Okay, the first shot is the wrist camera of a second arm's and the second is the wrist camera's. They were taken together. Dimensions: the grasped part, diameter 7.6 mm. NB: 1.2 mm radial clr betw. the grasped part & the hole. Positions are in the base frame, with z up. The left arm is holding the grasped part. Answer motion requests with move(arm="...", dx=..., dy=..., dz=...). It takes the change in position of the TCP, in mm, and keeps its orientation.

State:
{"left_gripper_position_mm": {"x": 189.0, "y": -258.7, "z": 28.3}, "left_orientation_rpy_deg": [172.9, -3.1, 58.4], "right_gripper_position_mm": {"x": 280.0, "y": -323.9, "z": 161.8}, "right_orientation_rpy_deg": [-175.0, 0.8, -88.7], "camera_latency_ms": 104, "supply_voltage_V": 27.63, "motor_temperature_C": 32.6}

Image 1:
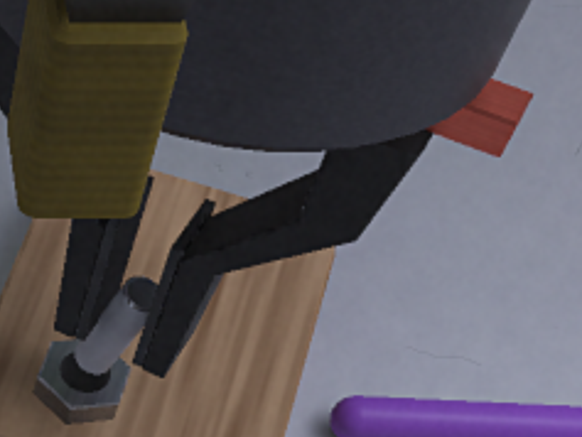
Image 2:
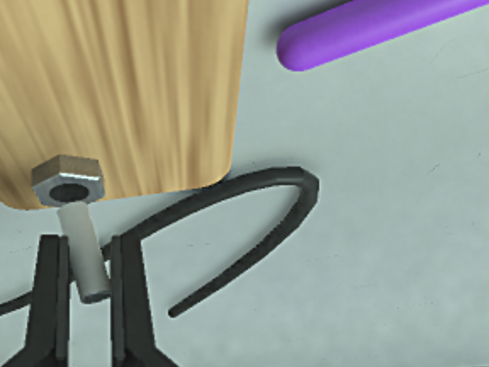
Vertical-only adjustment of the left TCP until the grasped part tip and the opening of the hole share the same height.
move(arm="left", dx=0.0, dy=0.0, dz=-4.7)
